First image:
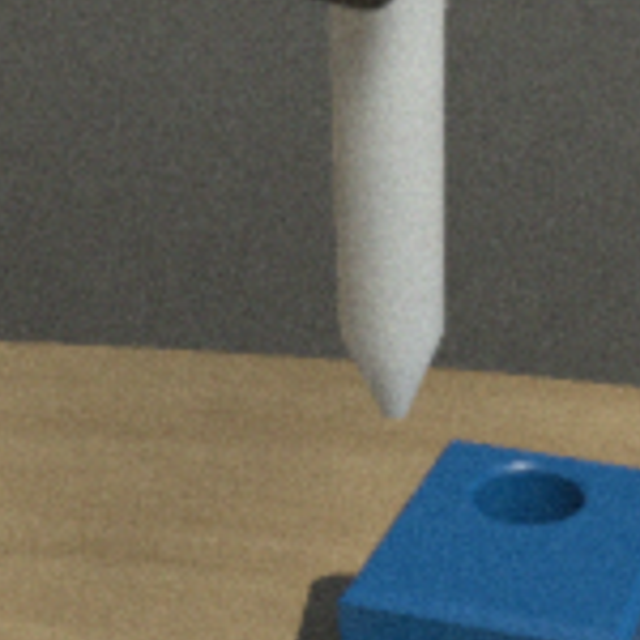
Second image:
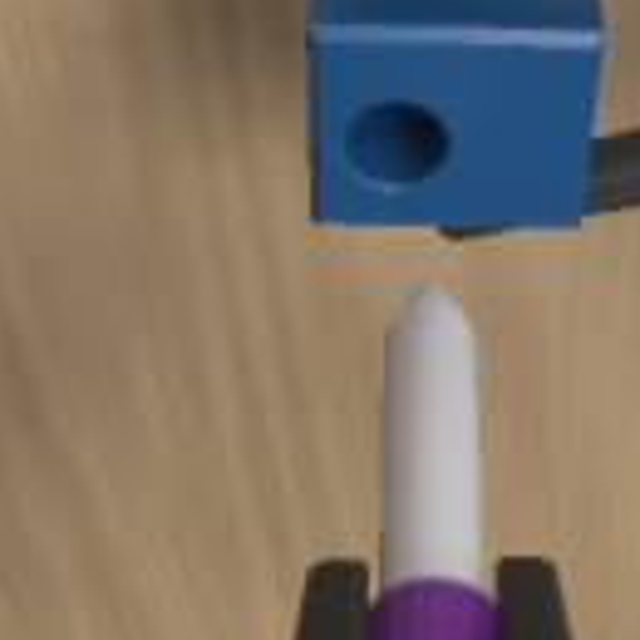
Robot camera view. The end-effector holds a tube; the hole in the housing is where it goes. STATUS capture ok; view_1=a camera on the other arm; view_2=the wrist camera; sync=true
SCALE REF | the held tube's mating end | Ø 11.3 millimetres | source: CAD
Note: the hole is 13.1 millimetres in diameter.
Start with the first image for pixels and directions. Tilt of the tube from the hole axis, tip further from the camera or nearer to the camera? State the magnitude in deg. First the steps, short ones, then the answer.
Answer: Tip at [394, 412]
30 mm back along its center line: [388, 158]
If it were straight, that would be at [389, 158]
The difference has a component of 0.0 px nearer to the camera
At about 2.74 px/mm, that's 0.0 / 2.74 = 0.0 mm
Its tail end leans asin(0.0 / 30) = 0° that way
Answer: 0 degrees
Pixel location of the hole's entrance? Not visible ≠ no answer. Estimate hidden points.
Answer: [528, 492]
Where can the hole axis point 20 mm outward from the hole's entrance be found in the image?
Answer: [533, 337]
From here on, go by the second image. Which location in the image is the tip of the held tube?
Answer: [429, 287]
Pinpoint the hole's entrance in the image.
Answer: [395, 147]
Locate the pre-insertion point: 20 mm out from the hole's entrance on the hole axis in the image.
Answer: [393, 243]
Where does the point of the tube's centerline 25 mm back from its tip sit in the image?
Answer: [430, 424]
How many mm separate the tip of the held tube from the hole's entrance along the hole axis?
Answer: 10.7 mm
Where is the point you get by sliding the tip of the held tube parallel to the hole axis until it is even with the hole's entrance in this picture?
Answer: [428, 237]
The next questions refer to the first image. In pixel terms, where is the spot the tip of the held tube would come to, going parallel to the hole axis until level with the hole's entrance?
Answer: [397, 493]
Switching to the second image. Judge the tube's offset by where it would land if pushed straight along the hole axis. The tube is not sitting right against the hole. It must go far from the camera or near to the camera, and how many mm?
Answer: Near to the camera, by 14.8 mm.
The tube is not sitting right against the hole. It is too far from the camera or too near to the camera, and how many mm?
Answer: Too far from the camera, by 14.8 mm.
